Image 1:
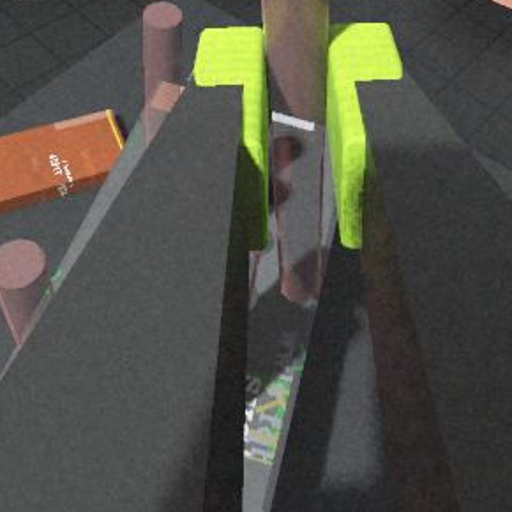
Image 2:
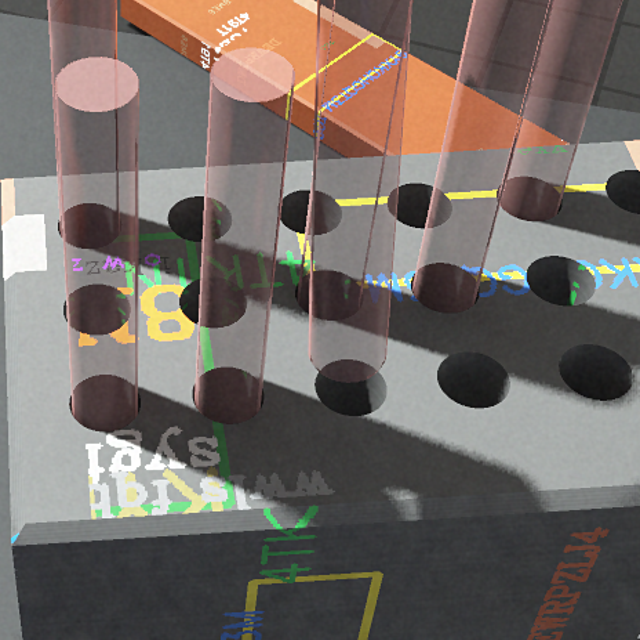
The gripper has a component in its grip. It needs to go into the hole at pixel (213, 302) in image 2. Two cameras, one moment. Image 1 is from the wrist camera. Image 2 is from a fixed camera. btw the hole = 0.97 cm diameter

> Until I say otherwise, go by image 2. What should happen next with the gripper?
Swing the component's upper end 4 degrees right and 8 degrees towards the camera, pivoting on its tip. Shift the component 17.7 mm left and 27.0 mm away from the camera. Then push it straight in.
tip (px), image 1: (300, 286)
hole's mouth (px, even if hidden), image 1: (153, 335)
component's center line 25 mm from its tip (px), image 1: (299, 227)
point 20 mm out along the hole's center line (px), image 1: (152, 298)
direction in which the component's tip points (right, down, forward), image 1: [0.03, 0.66, 0.75]
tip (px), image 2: (346, 358)
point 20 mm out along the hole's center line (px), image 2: (219, 202)
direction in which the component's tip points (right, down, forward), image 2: [0.08, 0.78, 0.62]
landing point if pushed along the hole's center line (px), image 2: (326, 474)
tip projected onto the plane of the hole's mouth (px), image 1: (285, 329)
